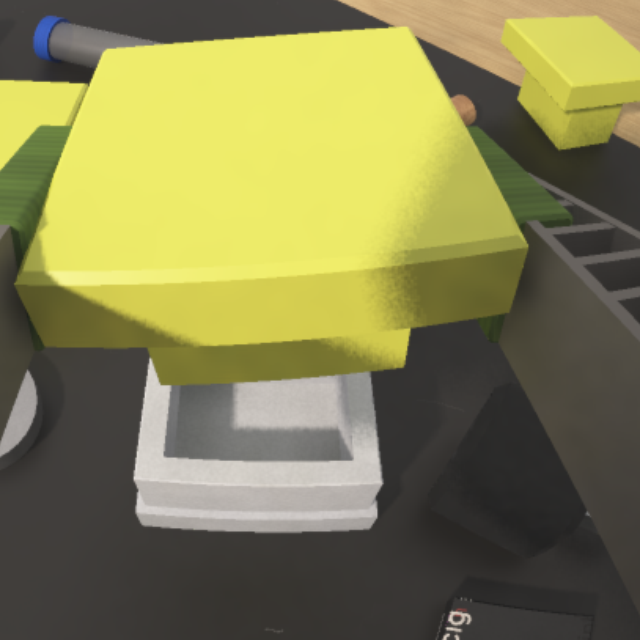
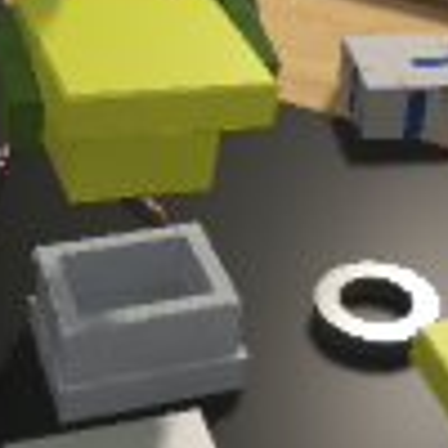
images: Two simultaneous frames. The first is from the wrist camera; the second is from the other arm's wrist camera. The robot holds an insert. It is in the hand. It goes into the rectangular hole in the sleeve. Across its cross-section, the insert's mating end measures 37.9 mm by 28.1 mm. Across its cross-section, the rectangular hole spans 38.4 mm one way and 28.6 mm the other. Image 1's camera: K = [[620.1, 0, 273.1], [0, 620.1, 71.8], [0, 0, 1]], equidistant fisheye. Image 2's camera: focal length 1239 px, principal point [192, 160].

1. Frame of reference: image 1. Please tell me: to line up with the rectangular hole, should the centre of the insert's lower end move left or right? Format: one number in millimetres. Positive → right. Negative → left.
-2

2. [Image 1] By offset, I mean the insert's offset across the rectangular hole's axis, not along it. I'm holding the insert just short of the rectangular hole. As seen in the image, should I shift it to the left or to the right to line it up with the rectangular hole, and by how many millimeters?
To the left, 2 mm

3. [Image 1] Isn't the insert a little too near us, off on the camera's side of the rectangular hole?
Yes

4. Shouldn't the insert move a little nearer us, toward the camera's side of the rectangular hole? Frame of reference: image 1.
No

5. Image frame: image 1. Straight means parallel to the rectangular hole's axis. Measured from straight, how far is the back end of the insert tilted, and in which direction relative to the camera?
3°, away from the camera

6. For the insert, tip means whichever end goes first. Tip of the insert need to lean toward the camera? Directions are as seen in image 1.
No

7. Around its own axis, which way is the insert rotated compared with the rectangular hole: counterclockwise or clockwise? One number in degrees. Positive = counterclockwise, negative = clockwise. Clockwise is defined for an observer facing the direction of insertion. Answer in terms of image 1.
2

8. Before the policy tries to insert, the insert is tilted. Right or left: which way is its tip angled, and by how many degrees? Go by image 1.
Right, 6 degrees

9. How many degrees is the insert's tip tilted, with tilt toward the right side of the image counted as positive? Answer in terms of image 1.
6°
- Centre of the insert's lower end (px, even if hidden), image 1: [277, 316]
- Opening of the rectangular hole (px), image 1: [259, 401]
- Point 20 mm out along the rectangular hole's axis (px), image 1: [261, 354]
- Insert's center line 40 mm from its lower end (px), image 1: [261, 121]
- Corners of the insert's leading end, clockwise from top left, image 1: [179, 268], [368, 254], [394, 366], [169, 383]
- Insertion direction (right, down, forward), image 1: [-0.04, 0.84, 0.53]
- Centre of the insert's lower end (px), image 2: [125, 168]
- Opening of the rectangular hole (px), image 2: [134, 273]
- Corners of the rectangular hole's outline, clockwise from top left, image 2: [56, 255], [185, 234], [216, 292], [79, 316]
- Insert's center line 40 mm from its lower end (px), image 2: [142, 35]
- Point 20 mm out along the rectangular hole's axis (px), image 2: [134, 214]
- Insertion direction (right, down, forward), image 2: [-0.02, 0.85, 0.53]
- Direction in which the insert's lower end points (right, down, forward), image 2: [-0.13, 0.82, 0.55]
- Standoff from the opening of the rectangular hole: 35 mm
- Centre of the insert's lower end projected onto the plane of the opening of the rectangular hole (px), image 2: [125, 272]
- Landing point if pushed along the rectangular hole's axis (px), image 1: [270, 405]

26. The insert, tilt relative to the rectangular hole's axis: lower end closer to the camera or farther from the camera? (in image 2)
Farther

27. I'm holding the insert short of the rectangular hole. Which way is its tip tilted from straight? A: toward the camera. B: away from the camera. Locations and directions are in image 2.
B
